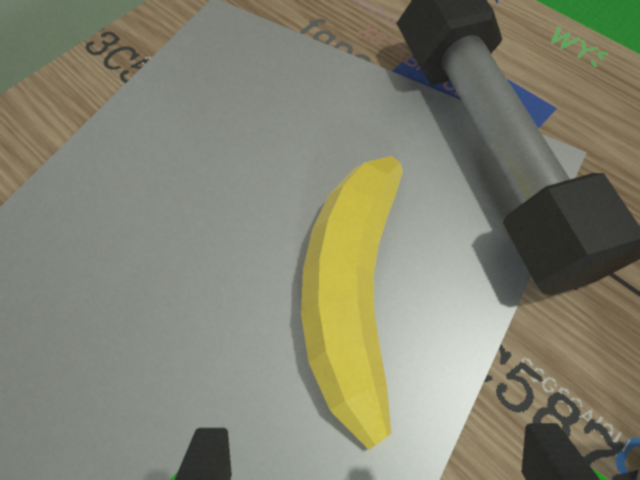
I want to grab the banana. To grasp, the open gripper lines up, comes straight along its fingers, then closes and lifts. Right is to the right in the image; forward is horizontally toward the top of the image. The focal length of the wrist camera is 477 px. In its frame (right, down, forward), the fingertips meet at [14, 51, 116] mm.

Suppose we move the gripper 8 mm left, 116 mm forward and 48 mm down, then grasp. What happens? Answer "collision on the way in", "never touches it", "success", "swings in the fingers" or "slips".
never touches it

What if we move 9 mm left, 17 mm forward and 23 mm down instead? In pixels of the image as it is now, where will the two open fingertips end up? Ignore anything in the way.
[221, 393] and [455, 389]

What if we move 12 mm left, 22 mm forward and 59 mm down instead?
[234, 392] and [422, 389]
